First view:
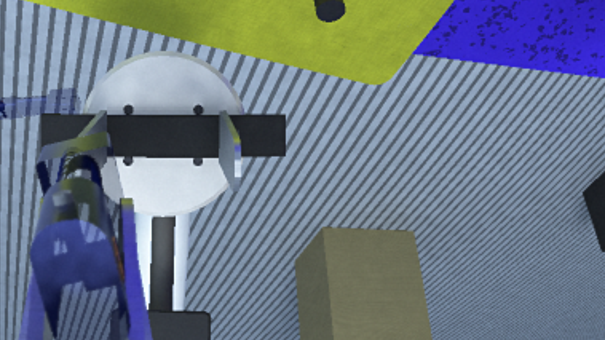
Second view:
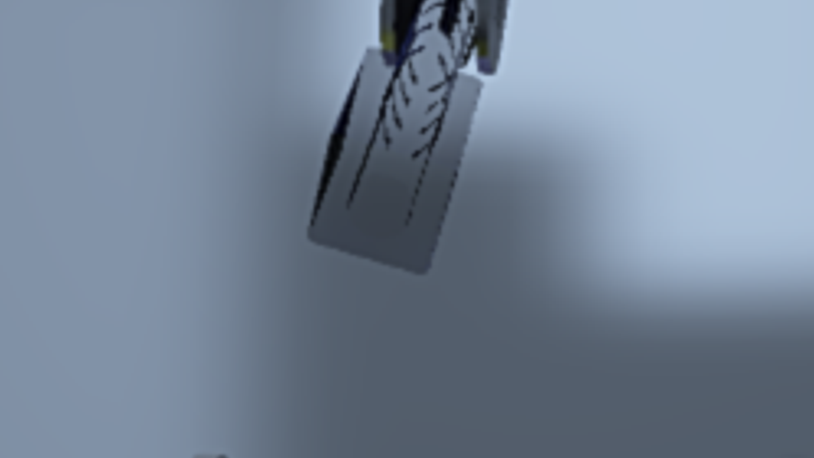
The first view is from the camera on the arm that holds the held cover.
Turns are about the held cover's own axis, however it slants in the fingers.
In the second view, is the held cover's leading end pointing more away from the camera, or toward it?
Toward
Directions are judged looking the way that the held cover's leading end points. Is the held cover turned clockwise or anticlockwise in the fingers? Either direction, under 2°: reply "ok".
Anticlockwise
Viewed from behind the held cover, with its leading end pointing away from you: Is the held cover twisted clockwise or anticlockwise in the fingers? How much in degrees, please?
Anticlockwise, 14.7°
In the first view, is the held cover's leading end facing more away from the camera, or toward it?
Away
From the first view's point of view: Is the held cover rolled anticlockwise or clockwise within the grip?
Anticlockwise
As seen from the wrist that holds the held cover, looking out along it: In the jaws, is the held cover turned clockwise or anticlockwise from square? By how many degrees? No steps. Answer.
Anticlockwise, 14.7°
